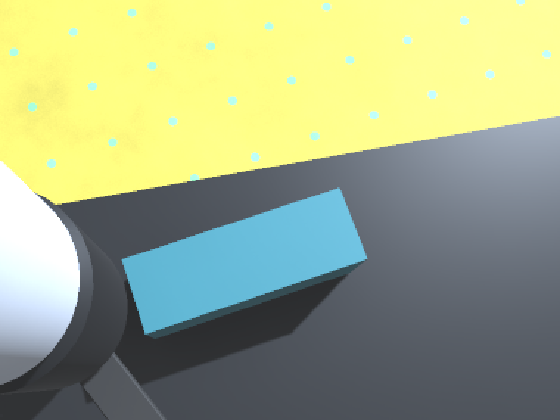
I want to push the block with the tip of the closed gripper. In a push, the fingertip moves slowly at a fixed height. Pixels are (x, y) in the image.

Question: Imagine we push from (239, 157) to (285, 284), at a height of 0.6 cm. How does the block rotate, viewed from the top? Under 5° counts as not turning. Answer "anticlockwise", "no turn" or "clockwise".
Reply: clockwise
